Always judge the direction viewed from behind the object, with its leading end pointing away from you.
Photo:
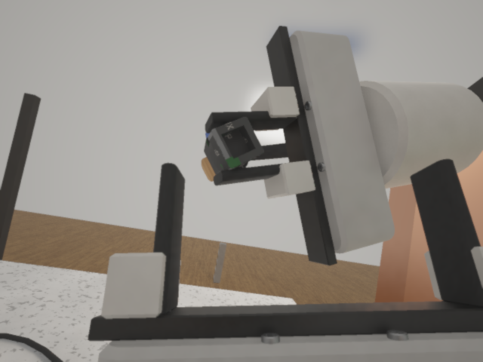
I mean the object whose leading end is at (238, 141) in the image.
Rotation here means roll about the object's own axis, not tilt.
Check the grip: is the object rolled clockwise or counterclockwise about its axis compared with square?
clockwise
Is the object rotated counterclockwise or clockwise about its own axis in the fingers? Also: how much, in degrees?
18° clockwise
